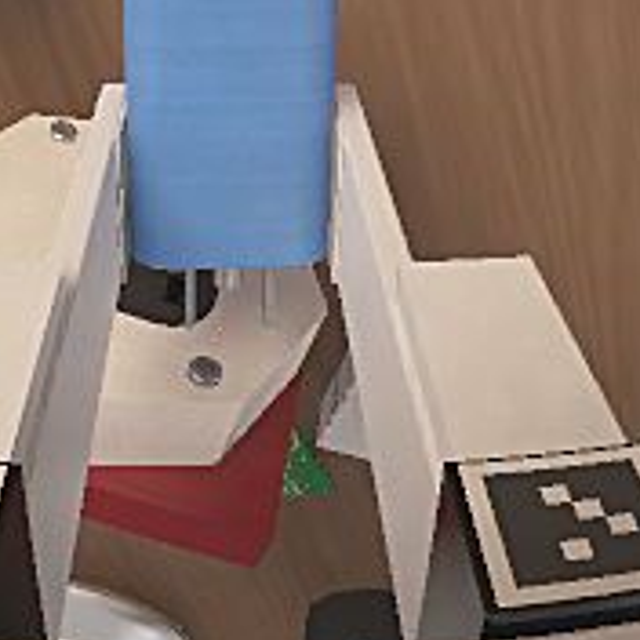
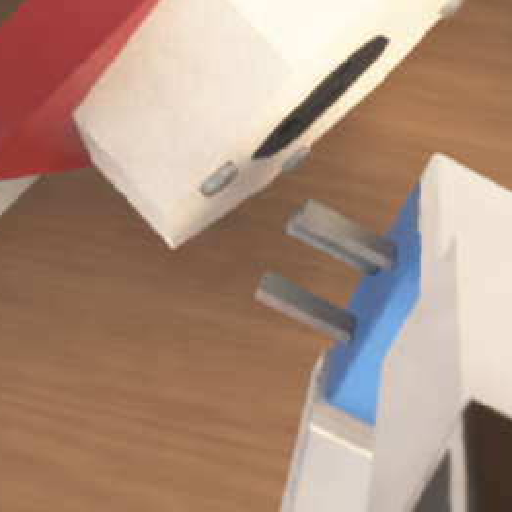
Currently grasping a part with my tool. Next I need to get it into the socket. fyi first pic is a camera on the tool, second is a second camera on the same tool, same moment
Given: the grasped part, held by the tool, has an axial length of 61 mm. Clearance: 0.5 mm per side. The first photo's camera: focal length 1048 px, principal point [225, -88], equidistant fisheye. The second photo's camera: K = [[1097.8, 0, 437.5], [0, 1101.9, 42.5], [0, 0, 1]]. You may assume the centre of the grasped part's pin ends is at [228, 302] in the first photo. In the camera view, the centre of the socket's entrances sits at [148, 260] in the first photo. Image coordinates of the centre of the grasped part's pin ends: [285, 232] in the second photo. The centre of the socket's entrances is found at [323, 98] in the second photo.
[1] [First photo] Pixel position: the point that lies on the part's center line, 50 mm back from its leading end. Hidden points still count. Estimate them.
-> [228, 20]
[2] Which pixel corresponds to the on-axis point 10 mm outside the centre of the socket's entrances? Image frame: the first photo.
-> [160, 222]
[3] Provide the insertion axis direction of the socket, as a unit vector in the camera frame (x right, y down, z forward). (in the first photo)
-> [-0.26, 0.88, 0.40]
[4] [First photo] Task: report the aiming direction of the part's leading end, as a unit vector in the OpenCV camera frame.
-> [0.00, 0.98, 0.19]
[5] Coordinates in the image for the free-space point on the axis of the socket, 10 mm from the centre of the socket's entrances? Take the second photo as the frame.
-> [366, 143]
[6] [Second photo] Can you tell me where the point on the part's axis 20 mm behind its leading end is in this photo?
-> [406, 294]
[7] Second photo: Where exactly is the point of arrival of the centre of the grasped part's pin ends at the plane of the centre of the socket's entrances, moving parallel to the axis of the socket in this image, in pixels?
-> [228, 171]
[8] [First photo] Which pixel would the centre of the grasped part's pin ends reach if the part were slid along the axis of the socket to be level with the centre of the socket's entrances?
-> [209, 348]
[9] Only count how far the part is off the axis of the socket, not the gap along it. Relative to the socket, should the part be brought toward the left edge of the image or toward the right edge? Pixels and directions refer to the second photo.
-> It should be brought toward the right edge.
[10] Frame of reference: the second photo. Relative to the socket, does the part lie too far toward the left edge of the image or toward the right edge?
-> It lies too far toward the left edge.
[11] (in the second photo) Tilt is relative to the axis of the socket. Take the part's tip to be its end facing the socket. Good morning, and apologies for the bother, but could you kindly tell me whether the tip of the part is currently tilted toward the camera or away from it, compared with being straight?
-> Toward
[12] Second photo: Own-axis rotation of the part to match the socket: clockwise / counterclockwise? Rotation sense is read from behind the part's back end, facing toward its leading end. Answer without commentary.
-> clockwise
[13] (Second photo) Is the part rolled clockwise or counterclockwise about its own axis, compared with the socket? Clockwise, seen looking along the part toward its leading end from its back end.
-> counterclockwise
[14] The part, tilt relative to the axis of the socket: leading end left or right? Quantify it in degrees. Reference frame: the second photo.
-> left, 19°
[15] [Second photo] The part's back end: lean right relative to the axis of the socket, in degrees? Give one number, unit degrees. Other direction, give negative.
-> +19
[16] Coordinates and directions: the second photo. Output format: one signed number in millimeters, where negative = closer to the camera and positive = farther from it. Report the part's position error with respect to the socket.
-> -14
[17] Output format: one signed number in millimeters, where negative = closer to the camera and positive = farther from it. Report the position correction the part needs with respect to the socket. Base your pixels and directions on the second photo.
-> 14
